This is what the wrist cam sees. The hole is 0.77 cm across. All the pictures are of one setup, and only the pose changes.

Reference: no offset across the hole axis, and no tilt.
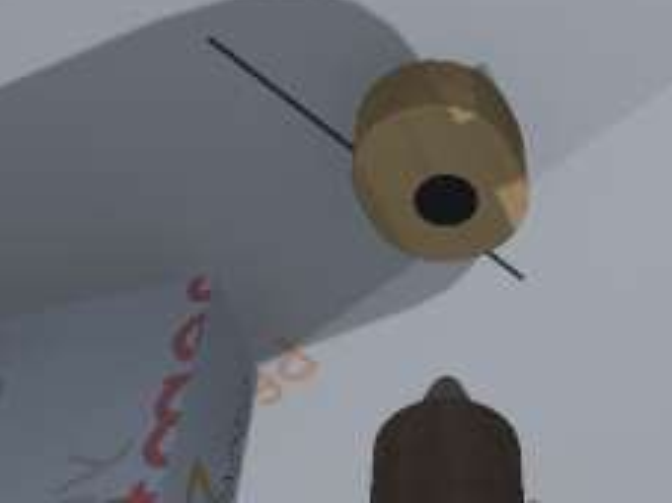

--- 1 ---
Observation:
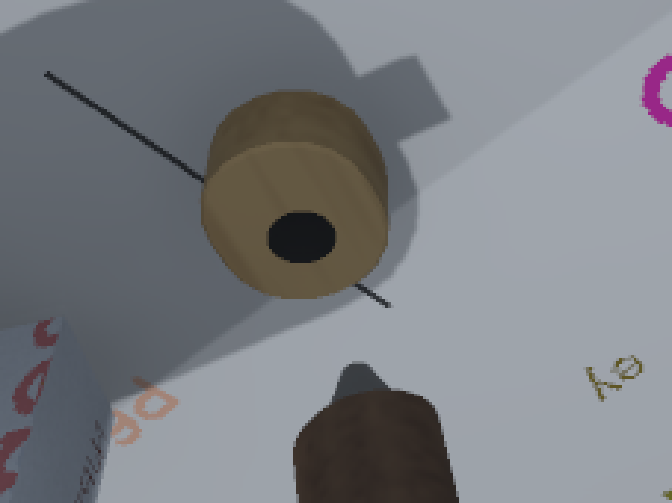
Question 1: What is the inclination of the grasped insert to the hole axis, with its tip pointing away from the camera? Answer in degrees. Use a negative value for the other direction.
-3
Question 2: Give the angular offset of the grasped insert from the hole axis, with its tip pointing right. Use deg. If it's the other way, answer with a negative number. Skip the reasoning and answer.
-9
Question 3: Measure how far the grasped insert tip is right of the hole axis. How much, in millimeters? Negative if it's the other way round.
6.0
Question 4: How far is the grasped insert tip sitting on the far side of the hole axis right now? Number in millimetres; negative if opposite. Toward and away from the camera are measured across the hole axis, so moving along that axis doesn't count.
-3.5
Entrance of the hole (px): (301, 237)

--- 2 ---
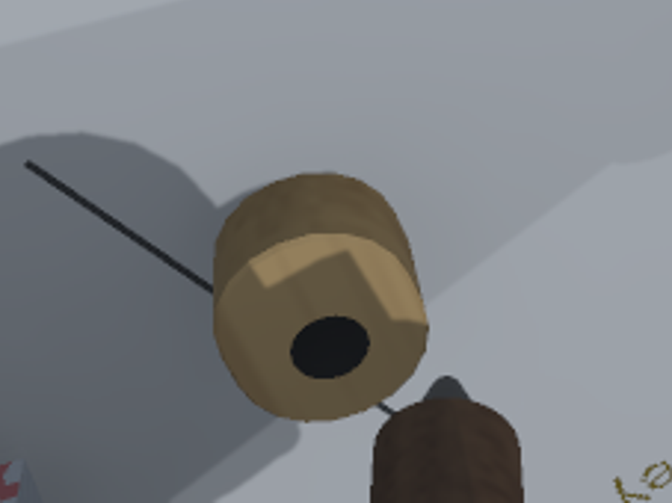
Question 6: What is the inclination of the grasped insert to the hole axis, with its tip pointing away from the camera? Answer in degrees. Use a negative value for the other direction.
-1
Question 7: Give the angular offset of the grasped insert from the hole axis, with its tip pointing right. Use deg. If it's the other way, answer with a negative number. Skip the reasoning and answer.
11
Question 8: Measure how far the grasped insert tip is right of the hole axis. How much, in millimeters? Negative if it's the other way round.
10.3
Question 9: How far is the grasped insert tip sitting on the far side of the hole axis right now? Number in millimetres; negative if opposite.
4.4
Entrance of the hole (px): (330, 347)

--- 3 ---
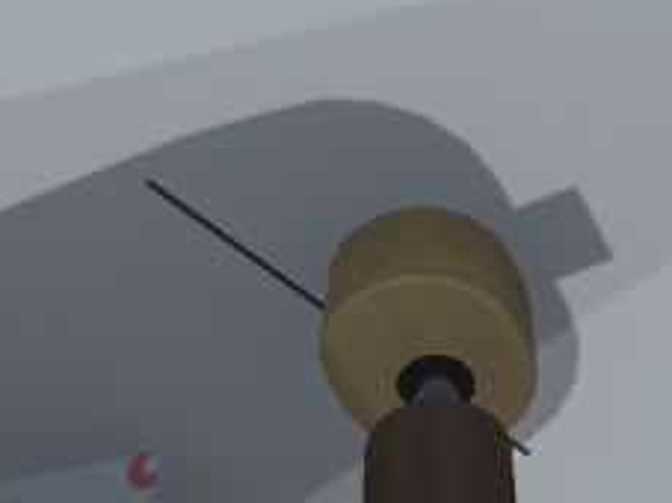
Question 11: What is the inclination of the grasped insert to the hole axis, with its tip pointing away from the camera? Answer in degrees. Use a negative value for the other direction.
0
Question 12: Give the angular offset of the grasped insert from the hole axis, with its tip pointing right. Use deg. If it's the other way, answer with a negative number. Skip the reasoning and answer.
-1
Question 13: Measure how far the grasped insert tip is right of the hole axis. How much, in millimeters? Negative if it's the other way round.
0.1
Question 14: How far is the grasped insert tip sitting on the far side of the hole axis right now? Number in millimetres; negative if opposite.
0.1
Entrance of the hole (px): (436, 385)
